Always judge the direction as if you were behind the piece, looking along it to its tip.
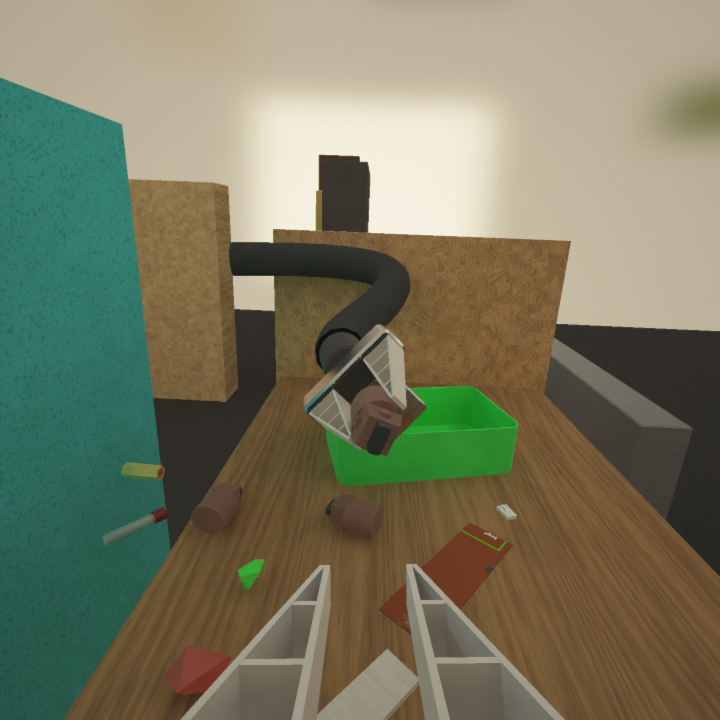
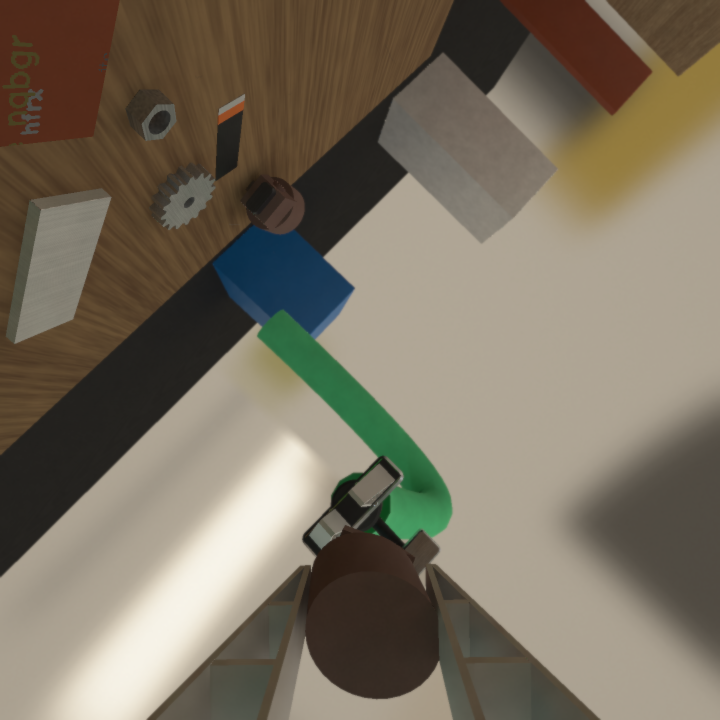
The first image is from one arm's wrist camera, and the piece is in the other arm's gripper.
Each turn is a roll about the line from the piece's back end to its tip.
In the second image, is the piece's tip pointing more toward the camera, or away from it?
away

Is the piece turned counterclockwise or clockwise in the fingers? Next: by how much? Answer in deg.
23° clockwise
